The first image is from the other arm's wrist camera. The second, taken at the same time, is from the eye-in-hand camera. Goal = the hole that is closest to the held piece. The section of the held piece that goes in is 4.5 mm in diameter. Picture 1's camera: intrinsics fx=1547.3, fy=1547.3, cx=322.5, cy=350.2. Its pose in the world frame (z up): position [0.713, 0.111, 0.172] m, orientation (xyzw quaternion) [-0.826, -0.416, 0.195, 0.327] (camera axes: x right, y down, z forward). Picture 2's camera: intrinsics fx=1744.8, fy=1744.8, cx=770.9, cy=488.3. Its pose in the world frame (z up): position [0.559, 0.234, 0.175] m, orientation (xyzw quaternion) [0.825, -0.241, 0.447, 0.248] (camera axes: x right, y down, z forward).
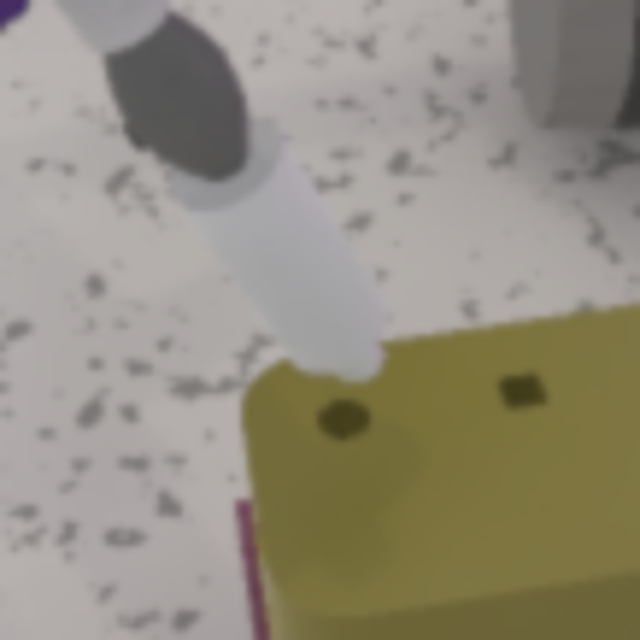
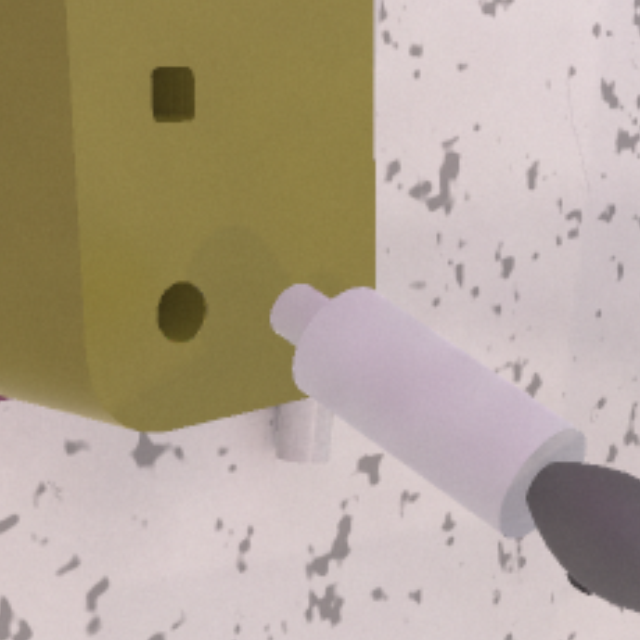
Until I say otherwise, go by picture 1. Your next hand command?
Tilt the held piece's tail end 21° right and 5° farther from the camera, pivoting on its tip. Move the held piece 2 mm left and 2 mm farther from the camera. Then guide it straight in.
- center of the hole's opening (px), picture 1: [343, 418]
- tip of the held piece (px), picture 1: [360, 362]
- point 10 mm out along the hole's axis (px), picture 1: [339, 343]
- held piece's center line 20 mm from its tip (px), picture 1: [263, 218]
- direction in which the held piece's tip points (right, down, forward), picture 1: [0.40, 0.58, 0.71]
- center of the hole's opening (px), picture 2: [182, 312]
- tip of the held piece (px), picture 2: [291, 307]
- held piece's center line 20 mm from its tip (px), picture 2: [478, 438]
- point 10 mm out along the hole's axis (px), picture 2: [271, 331]
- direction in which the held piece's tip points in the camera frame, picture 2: [-0.79, -0.53, 0.31]
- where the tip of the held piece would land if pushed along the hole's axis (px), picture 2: [205, 290]
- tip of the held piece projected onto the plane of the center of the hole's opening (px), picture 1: [363, 435]
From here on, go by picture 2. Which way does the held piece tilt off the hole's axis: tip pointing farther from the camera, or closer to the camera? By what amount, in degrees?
8° closer
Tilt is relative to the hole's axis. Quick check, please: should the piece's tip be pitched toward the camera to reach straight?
No
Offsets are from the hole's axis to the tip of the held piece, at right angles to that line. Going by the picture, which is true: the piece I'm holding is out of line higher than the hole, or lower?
higher
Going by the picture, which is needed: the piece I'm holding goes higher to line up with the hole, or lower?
lower
